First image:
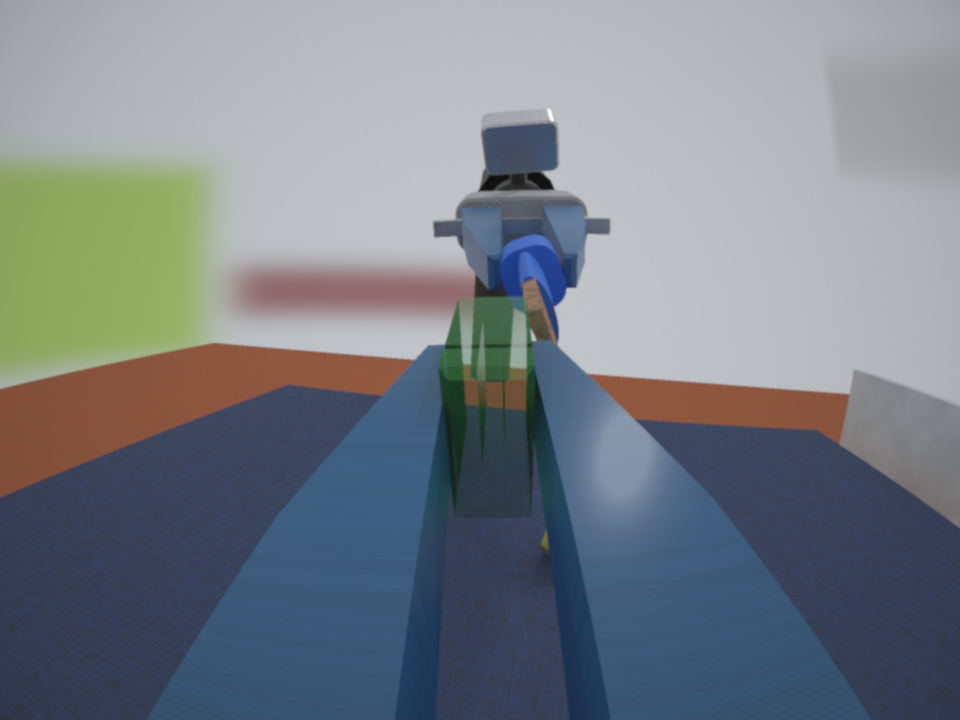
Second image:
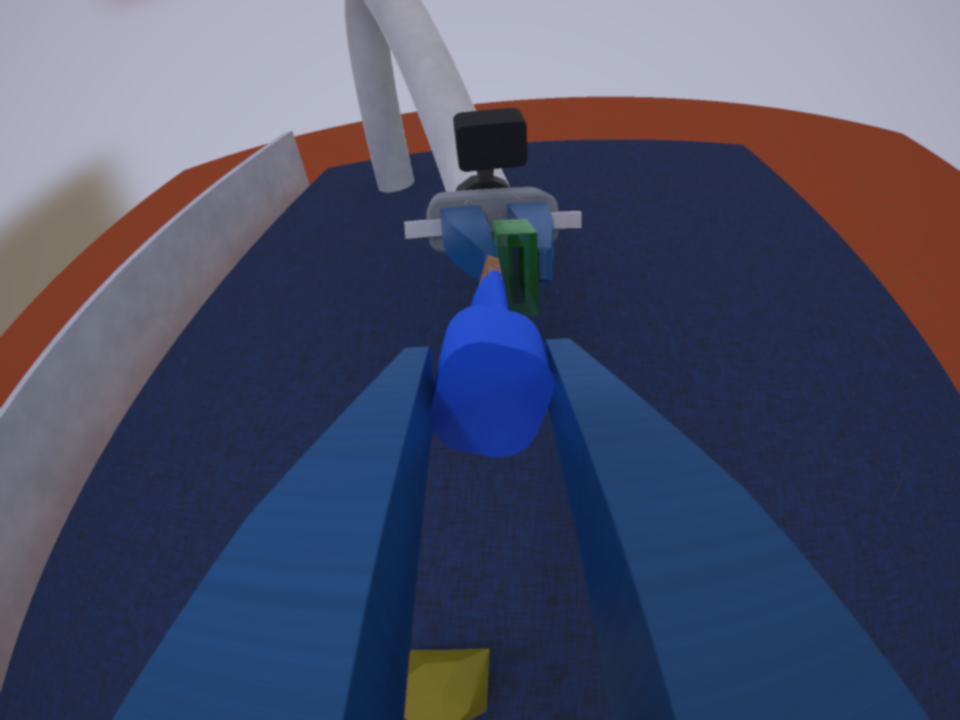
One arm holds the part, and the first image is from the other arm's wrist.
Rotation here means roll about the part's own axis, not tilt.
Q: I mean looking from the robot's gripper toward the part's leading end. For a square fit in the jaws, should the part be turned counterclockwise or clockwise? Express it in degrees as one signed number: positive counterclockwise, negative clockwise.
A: +18.5
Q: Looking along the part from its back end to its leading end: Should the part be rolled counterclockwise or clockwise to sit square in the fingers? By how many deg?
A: 18.5° counterclockwise
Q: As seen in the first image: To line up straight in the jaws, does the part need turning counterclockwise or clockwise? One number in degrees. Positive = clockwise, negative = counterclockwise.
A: +18.5
